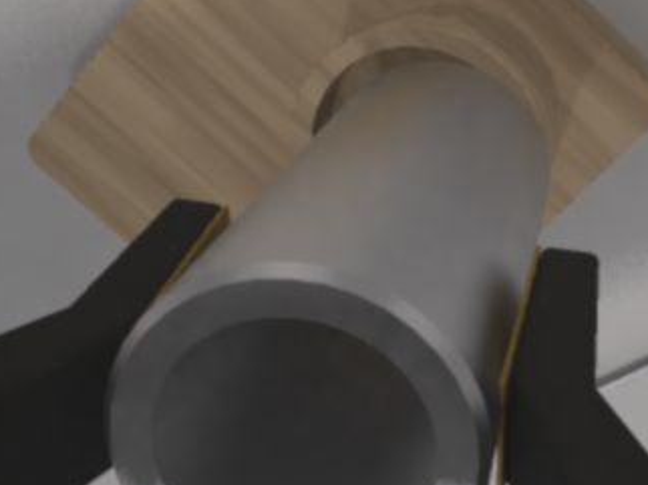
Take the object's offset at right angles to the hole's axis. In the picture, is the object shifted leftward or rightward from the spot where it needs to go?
It's shifted rightward.
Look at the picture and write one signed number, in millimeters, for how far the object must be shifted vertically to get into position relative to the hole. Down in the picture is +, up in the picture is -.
-0.9 mm
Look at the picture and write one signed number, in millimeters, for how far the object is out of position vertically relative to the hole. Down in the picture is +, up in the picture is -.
+0.9 mm
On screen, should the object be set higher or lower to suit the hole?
higher
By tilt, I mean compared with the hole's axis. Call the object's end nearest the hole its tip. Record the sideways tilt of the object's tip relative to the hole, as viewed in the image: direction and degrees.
Left, 4.0°
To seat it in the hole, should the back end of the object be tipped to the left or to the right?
left
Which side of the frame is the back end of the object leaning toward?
Right
